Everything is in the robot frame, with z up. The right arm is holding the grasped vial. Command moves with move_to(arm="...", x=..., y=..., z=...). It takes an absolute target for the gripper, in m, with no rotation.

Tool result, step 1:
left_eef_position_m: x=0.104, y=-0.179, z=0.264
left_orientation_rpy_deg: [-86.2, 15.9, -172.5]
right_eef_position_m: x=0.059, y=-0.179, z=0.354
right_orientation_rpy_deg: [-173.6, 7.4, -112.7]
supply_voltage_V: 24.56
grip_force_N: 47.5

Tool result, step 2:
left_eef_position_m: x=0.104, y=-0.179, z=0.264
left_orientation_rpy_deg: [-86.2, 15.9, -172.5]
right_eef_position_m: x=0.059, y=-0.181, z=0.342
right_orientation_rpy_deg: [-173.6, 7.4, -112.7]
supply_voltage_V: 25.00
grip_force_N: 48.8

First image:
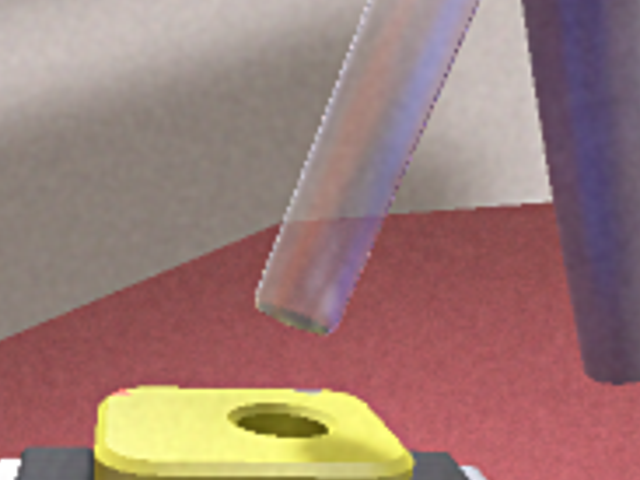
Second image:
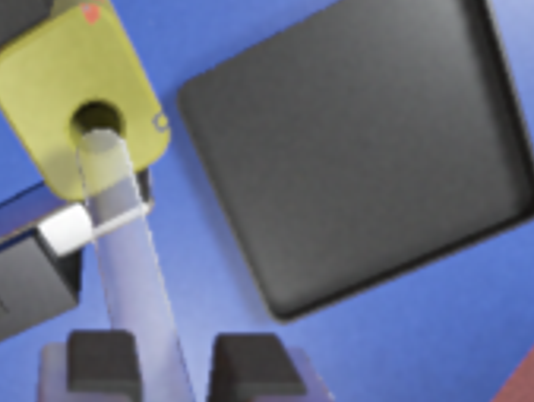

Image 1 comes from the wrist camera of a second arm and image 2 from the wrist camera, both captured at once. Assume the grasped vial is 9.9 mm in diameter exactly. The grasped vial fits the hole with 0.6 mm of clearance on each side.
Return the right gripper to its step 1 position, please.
move_to(arm="right", x=0.059, y=-0.179, z=0.354)
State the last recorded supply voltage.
25.00 V
